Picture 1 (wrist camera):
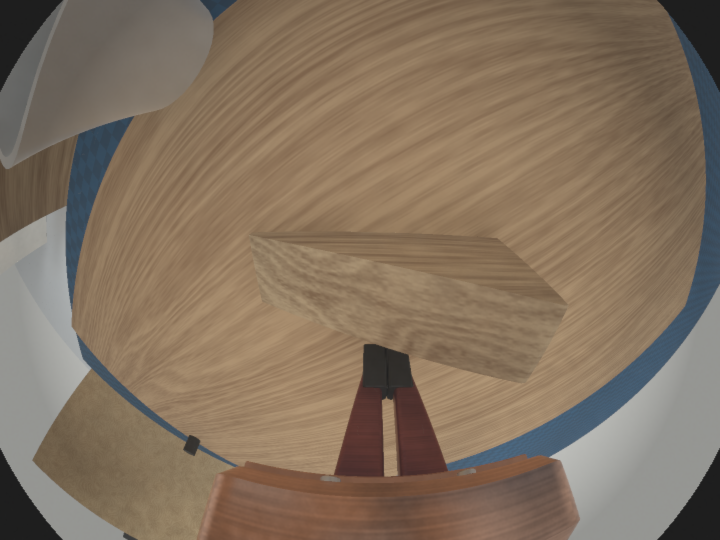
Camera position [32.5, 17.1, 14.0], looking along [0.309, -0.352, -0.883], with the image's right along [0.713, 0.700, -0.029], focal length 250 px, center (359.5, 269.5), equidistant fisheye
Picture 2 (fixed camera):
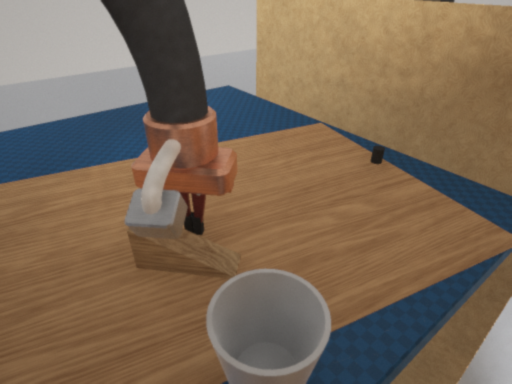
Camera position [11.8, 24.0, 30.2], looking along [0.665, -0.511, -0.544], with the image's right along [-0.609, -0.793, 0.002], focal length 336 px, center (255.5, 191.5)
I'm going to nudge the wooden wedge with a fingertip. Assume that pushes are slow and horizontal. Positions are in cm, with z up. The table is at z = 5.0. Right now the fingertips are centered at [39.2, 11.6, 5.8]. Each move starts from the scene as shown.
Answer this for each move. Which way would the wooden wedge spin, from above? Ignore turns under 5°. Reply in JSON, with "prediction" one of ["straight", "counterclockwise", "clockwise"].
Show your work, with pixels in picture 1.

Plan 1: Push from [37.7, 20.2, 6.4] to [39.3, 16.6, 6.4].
Center of mass: [419, 292]
Path: [530, 206] to [479, 294]
Looking along the push, its line passes 2.6 cm left of the center of mass.
Pushing on the left turns it clockwise.
Answer: {"prediction": "clockwise"}

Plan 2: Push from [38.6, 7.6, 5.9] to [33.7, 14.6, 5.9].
Center of mass: [419, 292]
Path: [321, 379] to [340, 223]
Looking along the push, its line passes 3.1 cm left of the center of mass.
Pushing on the left turns it clockwise.
Answer: {"prediction": "clockwise"}

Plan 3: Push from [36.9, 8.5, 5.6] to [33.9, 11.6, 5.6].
Center of mass: [419, 292]
Path: [306, 352] to [294, 277]
Looking along the push, its line passes 4.8 cm left of the center of mass.
Pushing on the left turns it clockwise.
Answer: {"prediction": "clockwise"}

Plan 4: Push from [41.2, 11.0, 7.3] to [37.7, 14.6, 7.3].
Center of mass: [419, 292]
Path: [403, 398] to [421, 317]
The line of the push goes through the center of mass.
That leaves almost no lever to turn it.
Answer: {"prediction": "straight"}

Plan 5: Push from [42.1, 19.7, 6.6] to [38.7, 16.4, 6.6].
Center of mass: [419, 292]
Path: [559, 290] to [470, 291]
The line of the push goes through the center of mass.
That leaves almost no lever to turn it.
Answer: {"prediction": "straight"}
